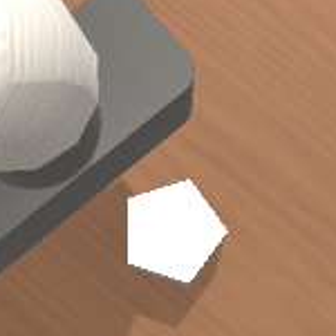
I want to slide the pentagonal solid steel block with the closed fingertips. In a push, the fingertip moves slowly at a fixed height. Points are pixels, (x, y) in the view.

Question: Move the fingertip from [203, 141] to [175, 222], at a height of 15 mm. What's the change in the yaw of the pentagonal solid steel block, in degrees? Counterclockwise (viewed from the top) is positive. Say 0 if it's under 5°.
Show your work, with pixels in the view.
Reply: In the view, it goes mostly down.
The center of mass is at [172, 233].
The push's line passes through the center of mass.
Pushing down, through the center of mass, slides it with almost no turn.
Answer: 0
